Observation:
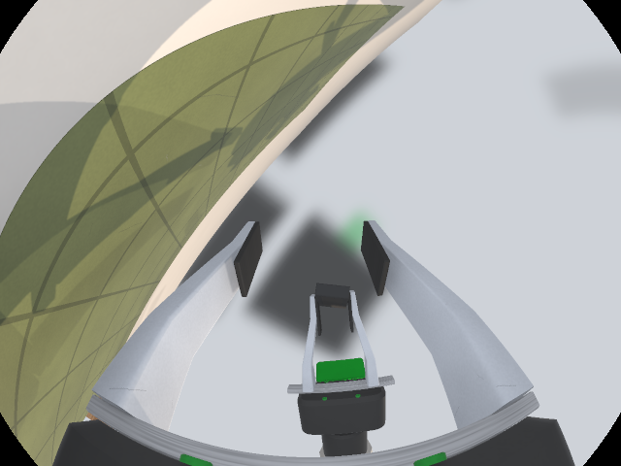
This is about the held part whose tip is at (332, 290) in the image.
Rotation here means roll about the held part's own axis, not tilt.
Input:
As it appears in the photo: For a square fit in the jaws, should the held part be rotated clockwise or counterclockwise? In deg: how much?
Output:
12° counterclockwise
